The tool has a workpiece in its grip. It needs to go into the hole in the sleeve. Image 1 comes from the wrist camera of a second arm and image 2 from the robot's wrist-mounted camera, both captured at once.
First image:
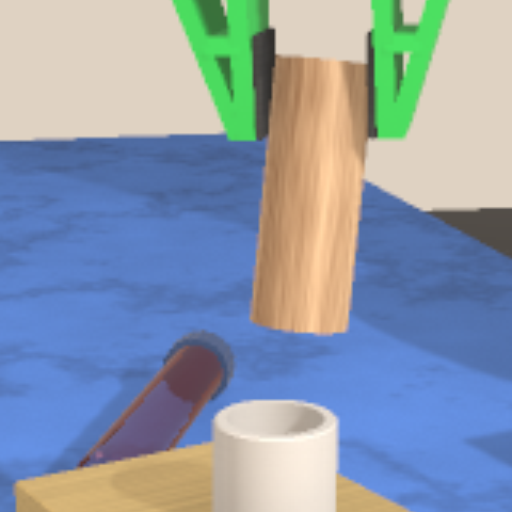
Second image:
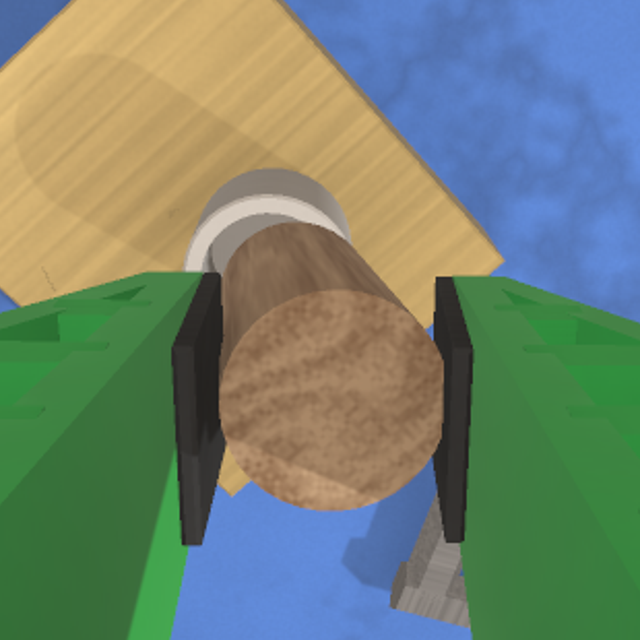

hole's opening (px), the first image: [275, 418]
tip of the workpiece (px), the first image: [298, 324]
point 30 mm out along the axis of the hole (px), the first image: [277, 246]
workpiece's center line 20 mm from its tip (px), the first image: [310, 207]
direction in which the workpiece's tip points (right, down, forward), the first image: [-0.09, 0.98, 0.15]
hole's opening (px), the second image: [270, 279]
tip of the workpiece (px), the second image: [296, 296]
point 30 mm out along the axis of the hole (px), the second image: [261, 360]
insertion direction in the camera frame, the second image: [-0.15, -0.33, 0.93]
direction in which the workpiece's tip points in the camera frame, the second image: [-0.22, -0.22, 0.95]
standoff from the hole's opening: 16.2 mm
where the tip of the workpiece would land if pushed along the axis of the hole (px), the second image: [297, 259]
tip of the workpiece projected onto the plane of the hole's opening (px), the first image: [297, 414]

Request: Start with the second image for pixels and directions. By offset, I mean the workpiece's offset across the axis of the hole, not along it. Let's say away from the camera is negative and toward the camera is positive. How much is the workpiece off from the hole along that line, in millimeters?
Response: +2.9 mm

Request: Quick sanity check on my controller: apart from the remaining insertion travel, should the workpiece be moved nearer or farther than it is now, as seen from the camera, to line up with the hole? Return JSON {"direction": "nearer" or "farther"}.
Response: {"direction": "farther"}

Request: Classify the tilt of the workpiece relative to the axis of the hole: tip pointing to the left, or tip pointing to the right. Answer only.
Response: left

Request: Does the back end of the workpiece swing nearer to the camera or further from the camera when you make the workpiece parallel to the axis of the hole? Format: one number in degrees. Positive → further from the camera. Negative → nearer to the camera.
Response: 6.9

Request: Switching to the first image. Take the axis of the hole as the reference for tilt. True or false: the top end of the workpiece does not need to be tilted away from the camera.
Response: True
